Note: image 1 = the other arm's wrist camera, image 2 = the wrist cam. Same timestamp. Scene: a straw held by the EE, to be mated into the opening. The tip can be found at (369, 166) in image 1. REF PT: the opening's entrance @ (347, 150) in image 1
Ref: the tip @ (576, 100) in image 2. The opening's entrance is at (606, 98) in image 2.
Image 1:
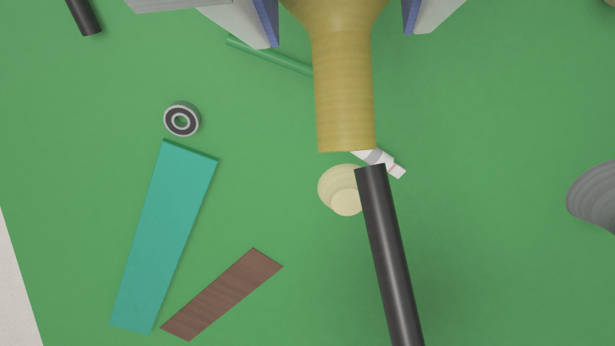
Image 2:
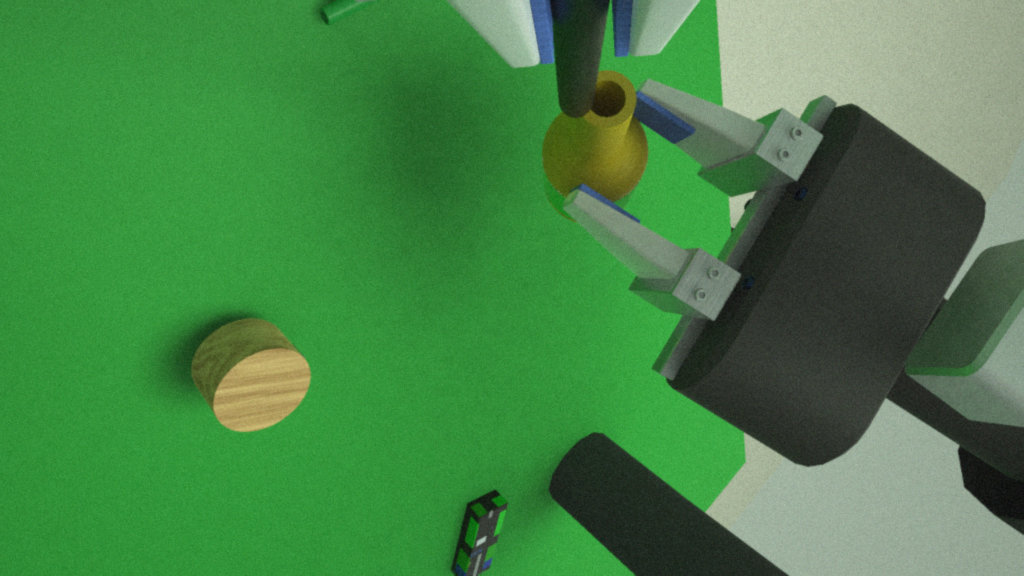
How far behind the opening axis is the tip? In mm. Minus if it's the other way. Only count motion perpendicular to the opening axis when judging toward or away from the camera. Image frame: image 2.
-3.5
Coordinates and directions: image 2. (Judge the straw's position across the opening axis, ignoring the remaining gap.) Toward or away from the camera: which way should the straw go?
Away from the camera
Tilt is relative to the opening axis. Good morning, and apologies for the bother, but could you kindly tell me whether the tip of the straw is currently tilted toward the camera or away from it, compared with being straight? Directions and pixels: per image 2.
Away
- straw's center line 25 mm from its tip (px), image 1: (387, 248)
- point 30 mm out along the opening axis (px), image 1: (353, 255)
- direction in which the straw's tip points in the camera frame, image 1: [-0.21, -0.98, 0.04]
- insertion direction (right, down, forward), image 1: [-0.06, -1.00, -0.03]
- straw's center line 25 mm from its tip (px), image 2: (576, 76)
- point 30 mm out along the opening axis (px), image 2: (617, 49)
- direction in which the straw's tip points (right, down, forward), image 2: [0.09, -0.08, 0.99]
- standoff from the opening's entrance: 4.9 mm
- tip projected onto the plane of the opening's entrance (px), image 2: (575, 106)
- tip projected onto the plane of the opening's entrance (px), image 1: (368, 149)
